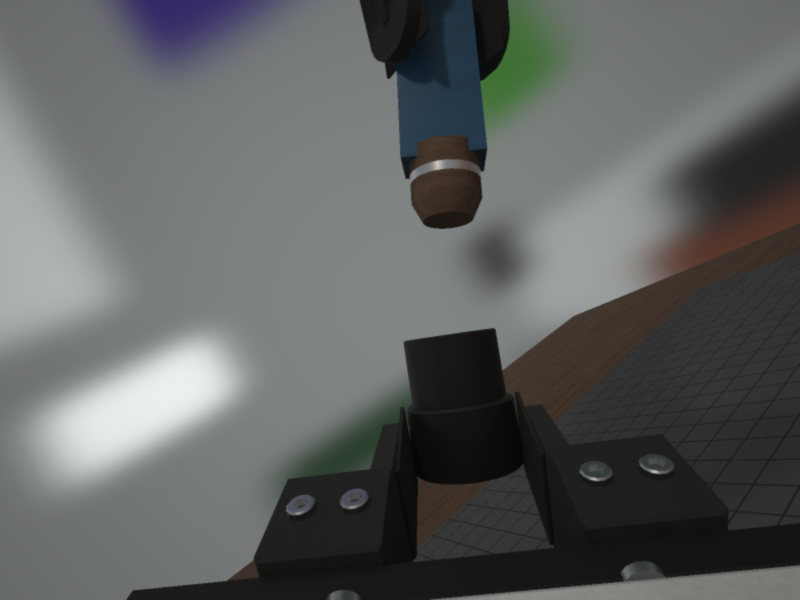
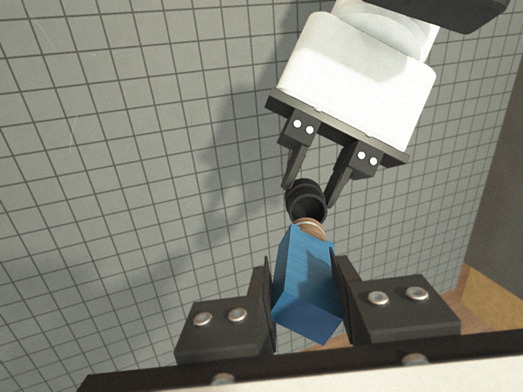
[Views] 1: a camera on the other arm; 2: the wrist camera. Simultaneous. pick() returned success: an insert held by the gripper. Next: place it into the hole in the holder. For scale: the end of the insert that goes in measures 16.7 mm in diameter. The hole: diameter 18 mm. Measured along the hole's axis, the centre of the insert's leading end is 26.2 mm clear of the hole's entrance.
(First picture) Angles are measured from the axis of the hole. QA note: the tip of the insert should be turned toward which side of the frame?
Right

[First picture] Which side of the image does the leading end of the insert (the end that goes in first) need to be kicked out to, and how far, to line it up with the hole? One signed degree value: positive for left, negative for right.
-5°

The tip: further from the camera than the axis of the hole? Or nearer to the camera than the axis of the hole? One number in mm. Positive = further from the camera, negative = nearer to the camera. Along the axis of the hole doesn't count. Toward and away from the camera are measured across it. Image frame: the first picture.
1

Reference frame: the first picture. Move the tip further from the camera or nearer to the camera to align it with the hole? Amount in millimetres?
1 mm nearer

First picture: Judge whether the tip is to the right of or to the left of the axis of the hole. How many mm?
4 mm right

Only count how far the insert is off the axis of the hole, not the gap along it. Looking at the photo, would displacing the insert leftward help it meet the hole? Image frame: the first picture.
Yes

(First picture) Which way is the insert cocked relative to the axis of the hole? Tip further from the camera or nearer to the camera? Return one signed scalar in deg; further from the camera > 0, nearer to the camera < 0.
-5

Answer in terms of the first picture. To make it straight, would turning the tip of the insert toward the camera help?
No
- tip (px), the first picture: (448, 220)
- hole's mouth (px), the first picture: (448, 334)
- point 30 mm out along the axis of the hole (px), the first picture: (429, 207)
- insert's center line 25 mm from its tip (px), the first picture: (440, 122)
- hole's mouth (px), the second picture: (308, 212)
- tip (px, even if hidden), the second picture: (306, 229)
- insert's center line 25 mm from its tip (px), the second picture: (305, 258)
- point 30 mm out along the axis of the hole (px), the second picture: (315, 235)
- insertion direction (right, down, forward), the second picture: [0.04, -0.30, 0.95]
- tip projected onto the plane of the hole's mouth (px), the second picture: (301, 210)
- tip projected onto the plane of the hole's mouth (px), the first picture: (465, 332)
